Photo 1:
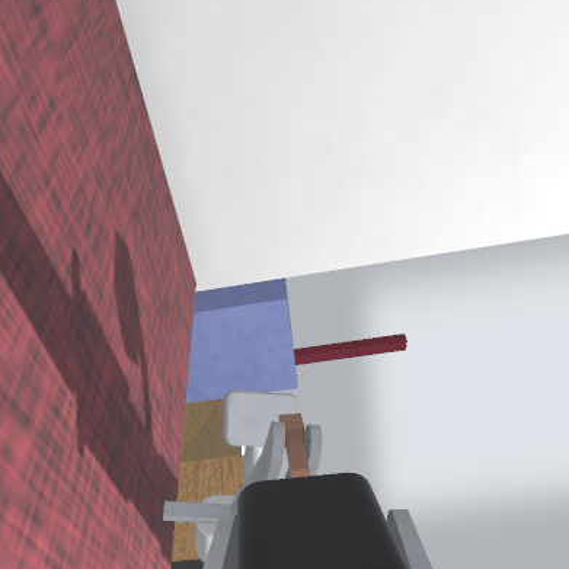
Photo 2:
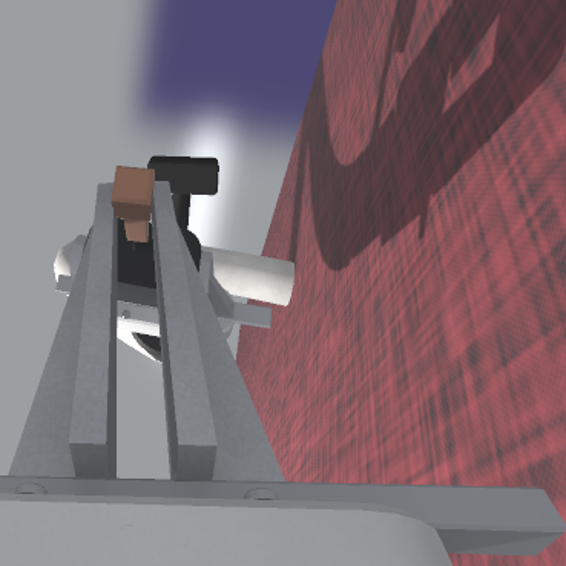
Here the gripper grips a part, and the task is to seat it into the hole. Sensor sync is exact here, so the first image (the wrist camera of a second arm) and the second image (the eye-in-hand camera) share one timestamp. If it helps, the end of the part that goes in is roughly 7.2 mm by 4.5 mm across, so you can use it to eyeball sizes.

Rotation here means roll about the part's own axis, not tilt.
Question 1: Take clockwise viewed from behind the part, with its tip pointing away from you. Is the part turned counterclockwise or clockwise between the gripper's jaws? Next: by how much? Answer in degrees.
Clockwise, 9°
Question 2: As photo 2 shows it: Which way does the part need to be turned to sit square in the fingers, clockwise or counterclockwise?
Counterclockwise
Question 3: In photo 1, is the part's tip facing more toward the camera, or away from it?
Toward
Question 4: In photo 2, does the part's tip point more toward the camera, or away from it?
Away
